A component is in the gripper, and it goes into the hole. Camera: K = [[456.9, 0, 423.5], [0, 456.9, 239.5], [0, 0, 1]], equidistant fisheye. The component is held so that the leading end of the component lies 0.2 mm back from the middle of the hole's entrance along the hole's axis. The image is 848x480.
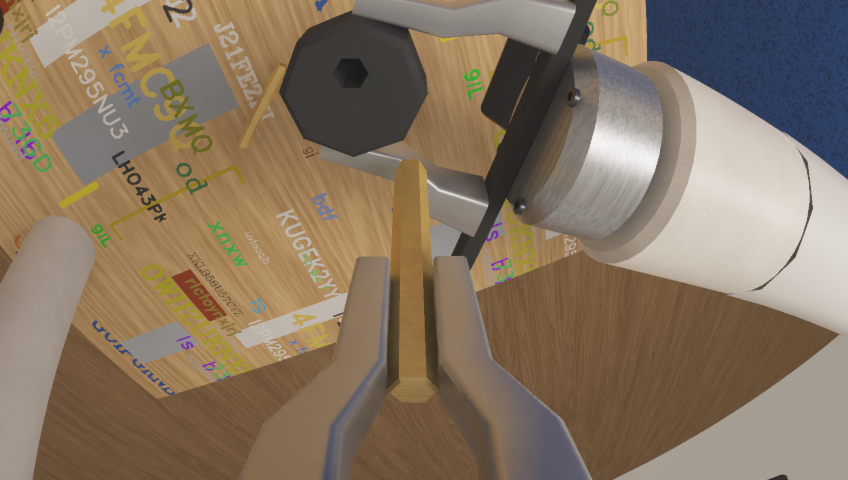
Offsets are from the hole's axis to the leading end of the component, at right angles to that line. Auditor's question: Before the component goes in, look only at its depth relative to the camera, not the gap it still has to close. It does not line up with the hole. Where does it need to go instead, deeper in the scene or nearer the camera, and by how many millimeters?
Nearer the camera, 25.0 mm
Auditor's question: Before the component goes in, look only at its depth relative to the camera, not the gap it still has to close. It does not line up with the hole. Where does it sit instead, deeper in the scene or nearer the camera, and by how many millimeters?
Deeper in the scene, 25.0 mm
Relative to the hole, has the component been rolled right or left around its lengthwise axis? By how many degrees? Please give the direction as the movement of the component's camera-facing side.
3 degrees left
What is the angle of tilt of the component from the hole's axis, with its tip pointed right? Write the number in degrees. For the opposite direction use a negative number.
0
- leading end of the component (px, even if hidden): (410, 170)
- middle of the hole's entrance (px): (350, 73)
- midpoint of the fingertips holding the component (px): (411, 277)
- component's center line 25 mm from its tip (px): (411, 228)
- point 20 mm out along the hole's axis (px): (339, 105)
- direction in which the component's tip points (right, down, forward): [-0.03, -0.64, 0.77]
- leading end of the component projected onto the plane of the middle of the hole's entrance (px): (410, 170)
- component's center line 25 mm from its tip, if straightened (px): (411, 228)
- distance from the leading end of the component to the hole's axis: 30.9 mm
